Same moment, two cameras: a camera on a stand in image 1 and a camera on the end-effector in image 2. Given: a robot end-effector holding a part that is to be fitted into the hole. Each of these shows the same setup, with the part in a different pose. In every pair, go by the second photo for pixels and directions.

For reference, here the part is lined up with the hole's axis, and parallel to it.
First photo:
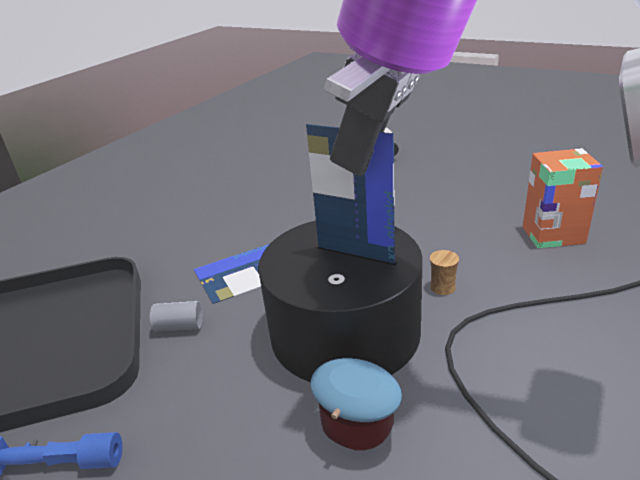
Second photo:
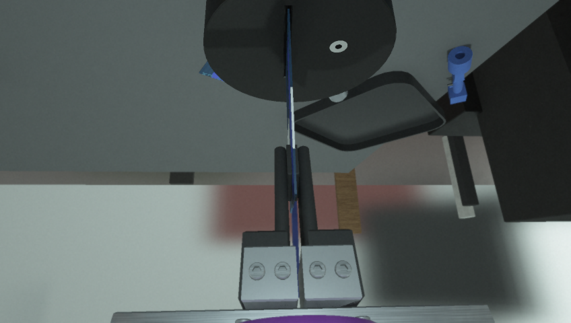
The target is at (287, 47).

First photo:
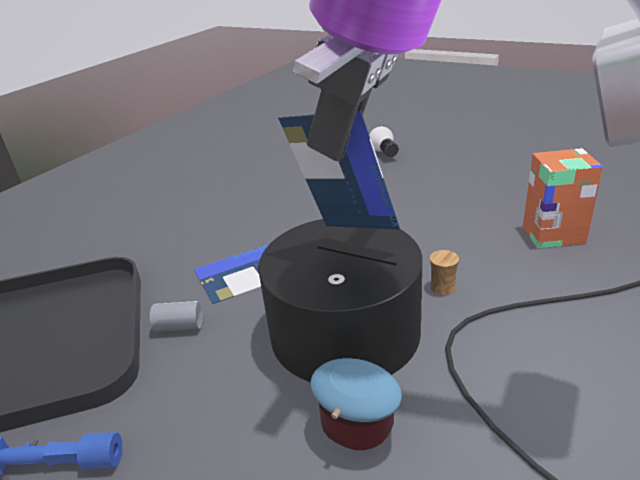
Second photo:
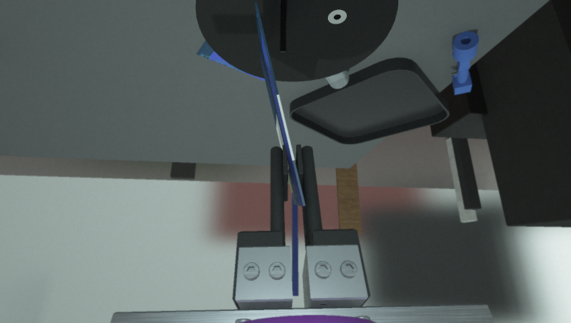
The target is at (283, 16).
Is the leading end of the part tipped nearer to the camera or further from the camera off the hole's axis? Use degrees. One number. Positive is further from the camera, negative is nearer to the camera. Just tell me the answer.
-9
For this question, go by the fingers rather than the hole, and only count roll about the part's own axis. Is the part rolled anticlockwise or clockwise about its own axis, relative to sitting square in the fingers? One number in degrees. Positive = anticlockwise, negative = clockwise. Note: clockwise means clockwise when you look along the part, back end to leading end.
-1
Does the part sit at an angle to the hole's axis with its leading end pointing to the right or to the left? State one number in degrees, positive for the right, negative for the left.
-14
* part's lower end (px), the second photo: (259, 38)

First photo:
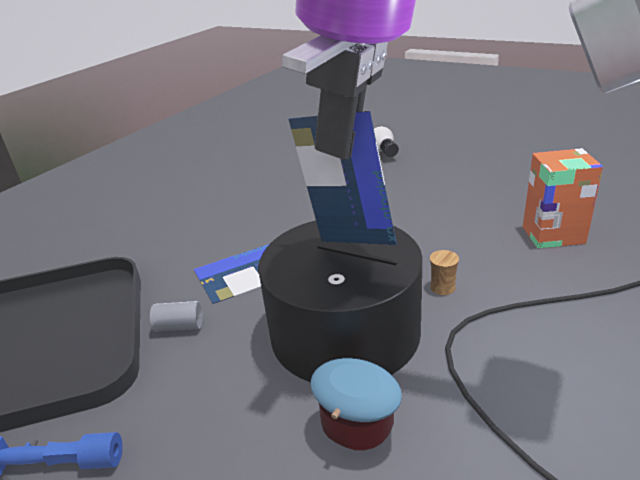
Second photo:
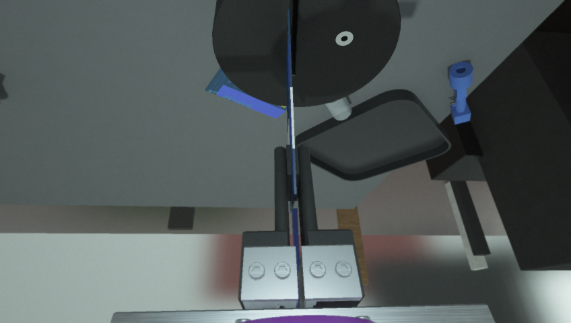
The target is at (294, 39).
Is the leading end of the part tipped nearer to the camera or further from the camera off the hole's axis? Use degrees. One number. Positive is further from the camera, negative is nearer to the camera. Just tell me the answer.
-10
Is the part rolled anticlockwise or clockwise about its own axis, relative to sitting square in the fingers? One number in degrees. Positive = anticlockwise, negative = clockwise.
0
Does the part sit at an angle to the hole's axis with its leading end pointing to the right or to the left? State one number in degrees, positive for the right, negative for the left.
0
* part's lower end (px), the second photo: (287, 47)

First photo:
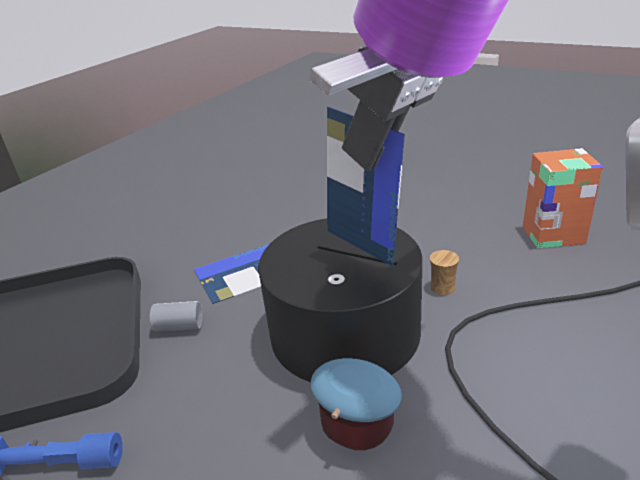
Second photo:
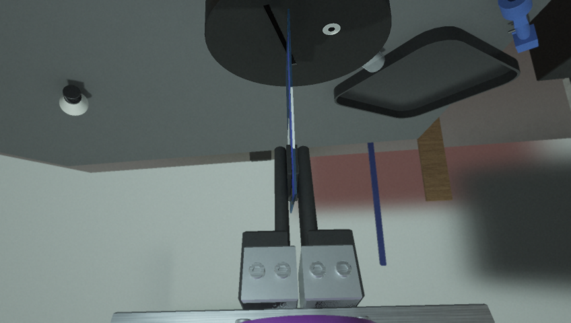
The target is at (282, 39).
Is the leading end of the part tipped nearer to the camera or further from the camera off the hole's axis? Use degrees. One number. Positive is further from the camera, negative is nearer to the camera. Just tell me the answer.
+5
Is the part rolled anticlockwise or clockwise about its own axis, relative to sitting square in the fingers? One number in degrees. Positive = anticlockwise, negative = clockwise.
0
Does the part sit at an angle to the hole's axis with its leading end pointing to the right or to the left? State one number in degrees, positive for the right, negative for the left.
0
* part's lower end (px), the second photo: (287, 47)
